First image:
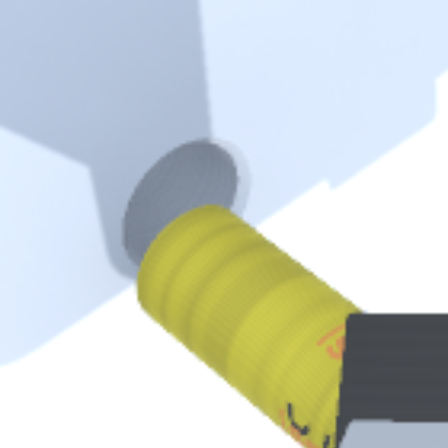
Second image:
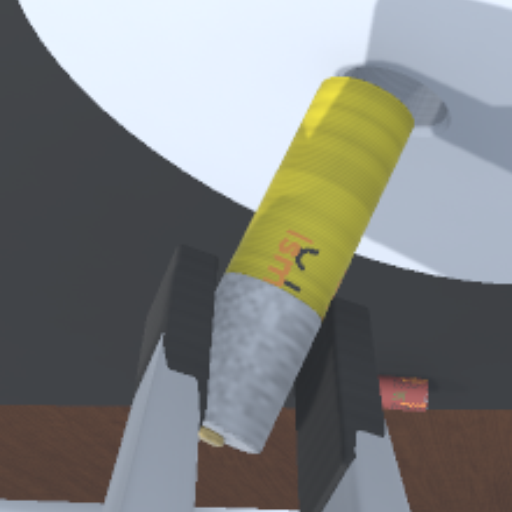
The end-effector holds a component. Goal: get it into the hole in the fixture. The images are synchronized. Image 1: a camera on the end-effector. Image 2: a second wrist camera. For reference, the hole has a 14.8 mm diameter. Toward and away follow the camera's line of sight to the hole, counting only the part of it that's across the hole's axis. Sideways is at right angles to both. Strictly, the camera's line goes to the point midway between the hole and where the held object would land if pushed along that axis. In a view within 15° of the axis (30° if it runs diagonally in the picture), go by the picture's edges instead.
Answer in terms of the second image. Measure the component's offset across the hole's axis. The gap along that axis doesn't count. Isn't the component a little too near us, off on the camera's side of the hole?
Yes
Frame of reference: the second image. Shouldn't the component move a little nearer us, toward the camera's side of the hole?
No
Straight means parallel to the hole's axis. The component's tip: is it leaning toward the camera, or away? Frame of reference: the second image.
toward
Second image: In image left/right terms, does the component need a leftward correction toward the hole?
No
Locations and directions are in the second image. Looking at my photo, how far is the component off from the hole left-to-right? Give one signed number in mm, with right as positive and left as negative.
-3.4 mm
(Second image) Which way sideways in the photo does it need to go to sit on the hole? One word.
right
